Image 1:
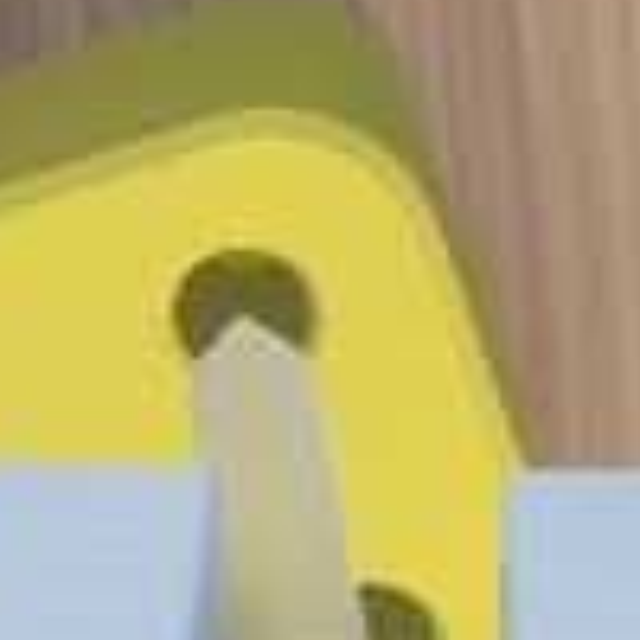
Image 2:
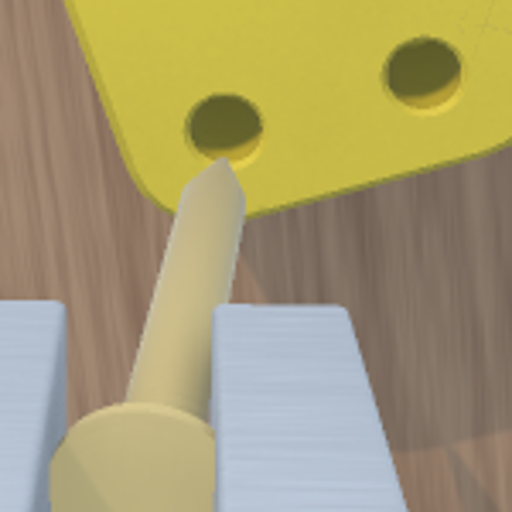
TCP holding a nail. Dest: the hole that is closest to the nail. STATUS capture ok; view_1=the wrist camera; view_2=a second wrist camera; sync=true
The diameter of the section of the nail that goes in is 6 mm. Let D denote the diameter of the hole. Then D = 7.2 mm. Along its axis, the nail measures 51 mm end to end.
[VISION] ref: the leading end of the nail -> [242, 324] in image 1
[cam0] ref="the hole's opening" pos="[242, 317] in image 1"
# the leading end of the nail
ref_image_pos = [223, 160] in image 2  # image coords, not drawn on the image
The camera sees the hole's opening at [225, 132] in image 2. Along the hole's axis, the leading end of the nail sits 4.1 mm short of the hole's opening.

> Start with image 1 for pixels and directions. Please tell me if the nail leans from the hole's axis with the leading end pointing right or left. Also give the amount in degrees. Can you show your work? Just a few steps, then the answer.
Leading end at [242, 324]
30 mm back along its center line: [280, 582]
If it were straight, that would be at [239, 583]
The difference has a component of 41.6 px right
At about 24.68 px/mm, that's 41.6 / 24.68 = 1.7 mm
Its tail end leans asin(1.7 / 30) = 3° that way, so its leading end points left
Final answer: 3° left
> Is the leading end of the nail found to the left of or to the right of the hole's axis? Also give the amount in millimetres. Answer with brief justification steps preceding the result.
Leading end at [242, 324], hole at [242, 317]
Gap along the axis ≈ 4.1 mm
Pushed straight in, it lands at [243, 296]
Its miss has a component of 0.4 px right
Scale that way ≈ 19.59 px/mm
Offset = 0.4 / 19.59 = 0.0 mm
Final answer: 0.0 mm
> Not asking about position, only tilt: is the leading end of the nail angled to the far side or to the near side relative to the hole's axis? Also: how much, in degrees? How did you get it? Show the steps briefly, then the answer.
If it were straight, the nail would be seen about 21° from end-on
It's seen about 21° from end-on
Its tail end leans 21 - 21 = 0°
Final answer: 0°
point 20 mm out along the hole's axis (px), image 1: [240, 472]
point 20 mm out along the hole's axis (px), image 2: [216, 228]
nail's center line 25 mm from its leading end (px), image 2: [192, 293]
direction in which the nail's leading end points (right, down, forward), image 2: [0.12, -0.33, 0.94]
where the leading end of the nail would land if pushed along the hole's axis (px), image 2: [224, 142]
